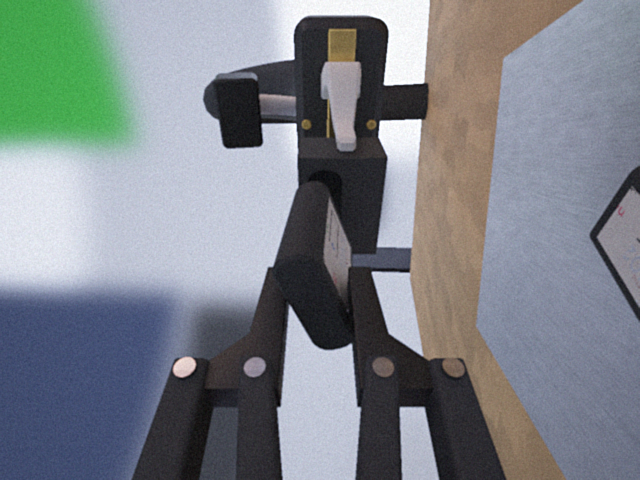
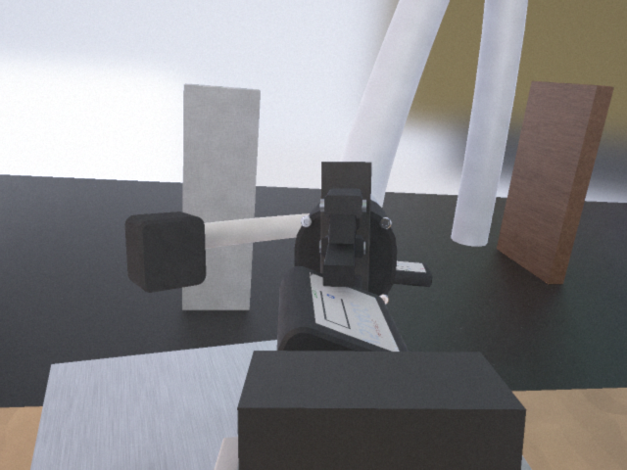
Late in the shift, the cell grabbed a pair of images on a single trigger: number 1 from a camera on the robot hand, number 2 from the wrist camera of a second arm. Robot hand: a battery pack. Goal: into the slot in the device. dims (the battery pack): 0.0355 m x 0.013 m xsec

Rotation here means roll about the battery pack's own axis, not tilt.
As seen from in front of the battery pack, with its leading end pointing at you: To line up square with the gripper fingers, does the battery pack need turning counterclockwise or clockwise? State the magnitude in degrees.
counterclockwise, 22°
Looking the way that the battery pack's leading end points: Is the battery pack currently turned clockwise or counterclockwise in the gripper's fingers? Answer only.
counterclockwise
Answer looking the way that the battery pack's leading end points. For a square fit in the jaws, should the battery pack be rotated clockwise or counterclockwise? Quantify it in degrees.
clockwise, 22°
